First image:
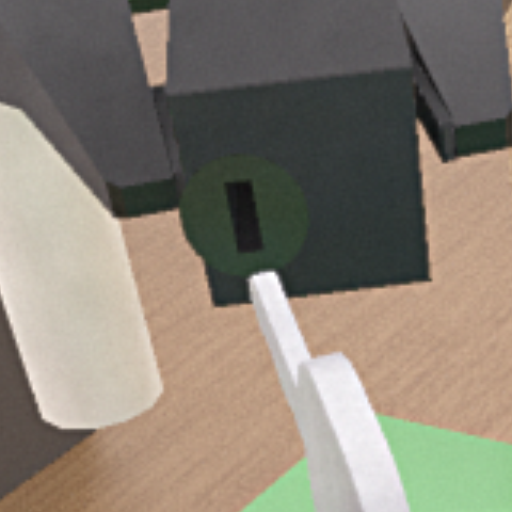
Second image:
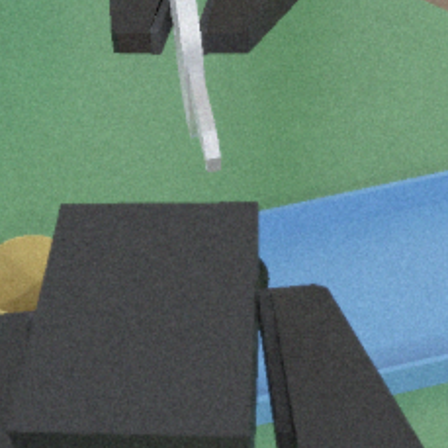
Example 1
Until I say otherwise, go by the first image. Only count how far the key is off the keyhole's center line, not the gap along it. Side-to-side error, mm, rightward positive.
1 mm
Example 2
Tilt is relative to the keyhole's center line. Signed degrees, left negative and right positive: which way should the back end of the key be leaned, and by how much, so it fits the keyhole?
-11°
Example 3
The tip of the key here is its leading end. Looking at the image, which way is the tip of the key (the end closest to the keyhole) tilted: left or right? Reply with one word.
left
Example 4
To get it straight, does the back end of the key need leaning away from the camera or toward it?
Toward the camera
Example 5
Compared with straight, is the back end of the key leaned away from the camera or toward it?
Away from the camera
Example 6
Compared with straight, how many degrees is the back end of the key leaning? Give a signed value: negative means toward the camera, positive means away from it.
+4°
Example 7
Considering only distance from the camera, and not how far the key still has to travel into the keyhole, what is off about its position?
It is too close to the camera
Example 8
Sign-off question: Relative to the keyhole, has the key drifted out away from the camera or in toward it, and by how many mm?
In toward the camera, 3 mm
